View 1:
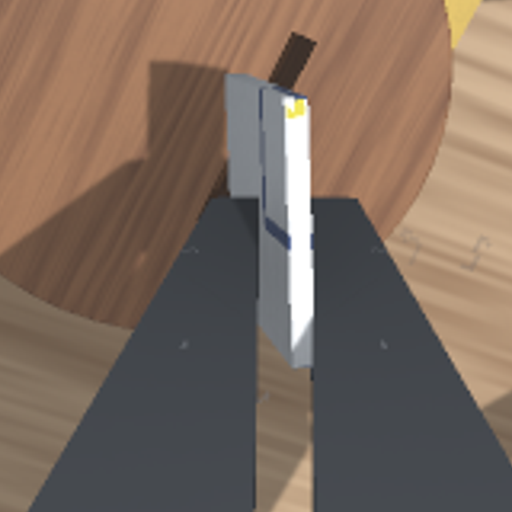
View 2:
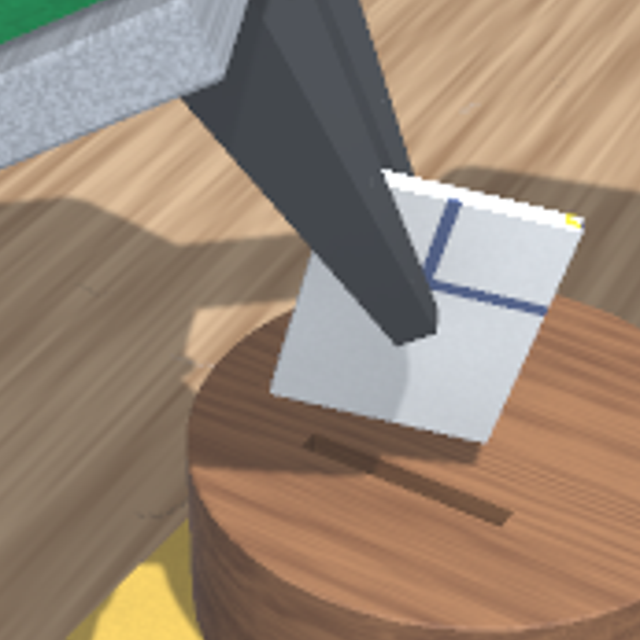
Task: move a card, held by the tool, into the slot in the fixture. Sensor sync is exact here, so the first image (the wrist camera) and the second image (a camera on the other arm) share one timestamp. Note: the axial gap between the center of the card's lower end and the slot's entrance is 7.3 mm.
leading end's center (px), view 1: (238, 183)
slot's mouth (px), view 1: (255, 133)
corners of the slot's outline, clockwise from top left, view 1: (292, 30), (317, 42), (219, 230), (196, 220)
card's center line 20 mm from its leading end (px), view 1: (273, 213)
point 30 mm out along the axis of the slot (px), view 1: (267, 239)
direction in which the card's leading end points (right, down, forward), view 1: [-0.20, -0.17, 0.96]
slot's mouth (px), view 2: (404, 478)
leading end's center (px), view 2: (378, 412)
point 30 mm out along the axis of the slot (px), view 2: (417, 249)
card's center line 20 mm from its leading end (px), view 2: (428, 283)
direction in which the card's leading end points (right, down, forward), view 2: [-0.21, 0.67, 0.72]
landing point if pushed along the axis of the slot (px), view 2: (376, 464)
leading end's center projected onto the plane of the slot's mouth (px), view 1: (236, 160)
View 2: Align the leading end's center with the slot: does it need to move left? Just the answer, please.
no
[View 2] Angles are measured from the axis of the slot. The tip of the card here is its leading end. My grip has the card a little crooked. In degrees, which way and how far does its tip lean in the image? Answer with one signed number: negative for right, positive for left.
13°
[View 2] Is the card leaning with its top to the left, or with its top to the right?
Top to the right
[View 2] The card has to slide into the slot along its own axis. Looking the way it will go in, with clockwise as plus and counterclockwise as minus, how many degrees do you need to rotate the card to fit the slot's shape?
+27°
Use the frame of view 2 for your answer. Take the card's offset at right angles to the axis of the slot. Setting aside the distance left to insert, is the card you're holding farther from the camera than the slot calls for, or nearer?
Farther
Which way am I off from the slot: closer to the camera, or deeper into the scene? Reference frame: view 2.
Deeper into the scene.
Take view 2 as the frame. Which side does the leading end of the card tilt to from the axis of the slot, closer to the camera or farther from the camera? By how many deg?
9° farther
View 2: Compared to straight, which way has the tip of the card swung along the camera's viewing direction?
Away from the camera
